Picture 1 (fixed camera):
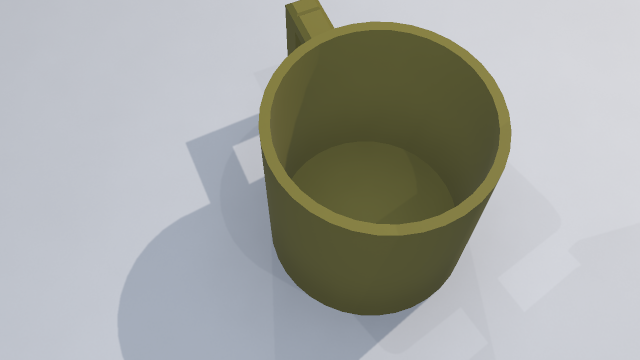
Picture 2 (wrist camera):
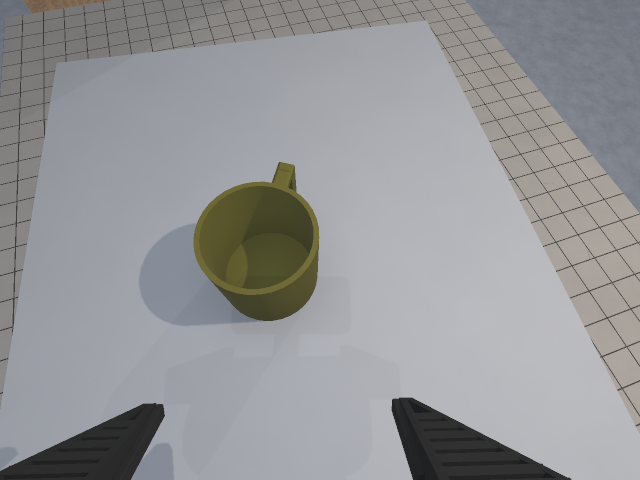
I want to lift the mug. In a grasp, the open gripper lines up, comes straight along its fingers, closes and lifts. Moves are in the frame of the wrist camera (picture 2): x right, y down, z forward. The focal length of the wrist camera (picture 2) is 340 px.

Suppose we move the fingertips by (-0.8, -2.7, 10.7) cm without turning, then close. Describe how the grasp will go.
A finger hits the mug on the way in.

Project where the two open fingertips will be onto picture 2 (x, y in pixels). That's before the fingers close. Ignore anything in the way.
(230, 278) and (341, 277)

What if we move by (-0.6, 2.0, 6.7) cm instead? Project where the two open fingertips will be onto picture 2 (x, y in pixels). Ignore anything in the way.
(215, 381) and (352, 378)

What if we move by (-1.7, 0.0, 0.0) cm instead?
(106, 409) and (334, 403)

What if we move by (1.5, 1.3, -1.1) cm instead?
(202, 477) and (455, 470)

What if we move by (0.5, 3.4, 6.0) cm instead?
(232, 418) and (375, 415)

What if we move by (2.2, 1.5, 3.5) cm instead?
(258, 402) and (427, 398)

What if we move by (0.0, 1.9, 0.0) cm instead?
(164, 471) and (391, 465)

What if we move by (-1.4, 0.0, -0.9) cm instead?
(98, 426) and (349, 420)
